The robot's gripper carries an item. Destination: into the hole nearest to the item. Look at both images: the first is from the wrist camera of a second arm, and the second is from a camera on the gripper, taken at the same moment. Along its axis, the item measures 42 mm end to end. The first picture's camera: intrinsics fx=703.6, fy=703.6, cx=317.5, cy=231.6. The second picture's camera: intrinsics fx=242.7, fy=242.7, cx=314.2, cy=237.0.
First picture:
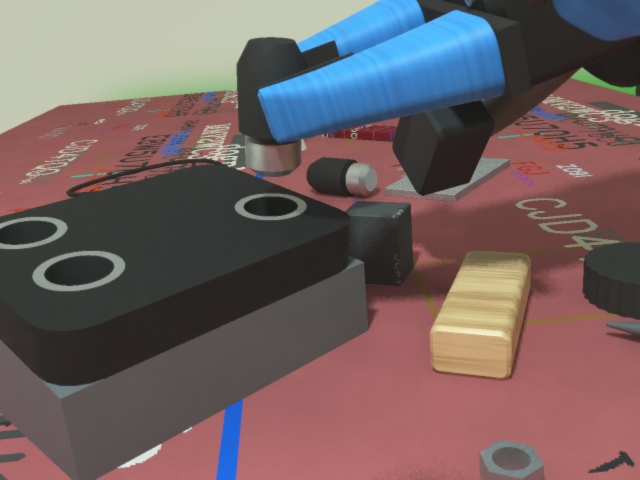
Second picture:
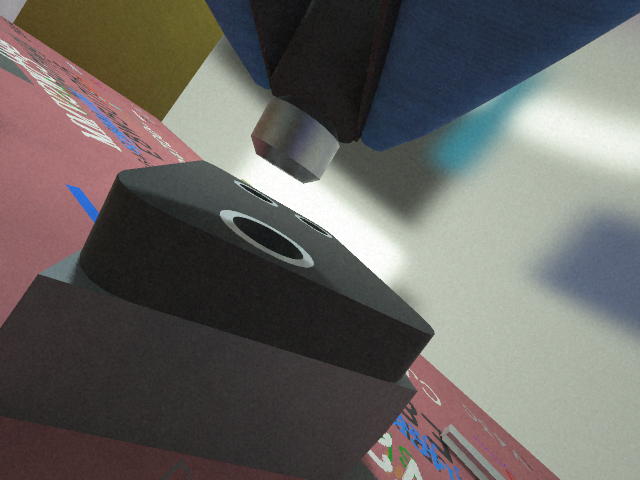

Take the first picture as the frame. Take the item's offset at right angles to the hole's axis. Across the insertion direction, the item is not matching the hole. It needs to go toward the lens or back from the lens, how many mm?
Back from the lens, 6 mm.
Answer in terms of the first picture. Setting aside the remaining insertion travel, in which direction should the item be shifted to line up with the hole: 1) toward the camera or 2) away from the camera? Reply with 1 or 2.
2
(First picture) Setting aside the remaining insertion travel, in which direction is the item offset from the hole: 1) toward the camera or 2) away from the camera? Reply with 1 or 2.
1
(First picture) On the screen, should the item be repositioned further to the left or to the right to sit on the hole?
It should be repositioned further to the left.
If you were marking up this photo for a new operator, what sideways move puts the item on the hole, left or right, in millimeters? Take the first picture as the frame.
Left, 1 mm
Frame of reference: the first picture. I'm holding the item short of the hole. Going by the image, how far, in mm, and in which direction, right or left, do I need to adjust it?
1 mm, left
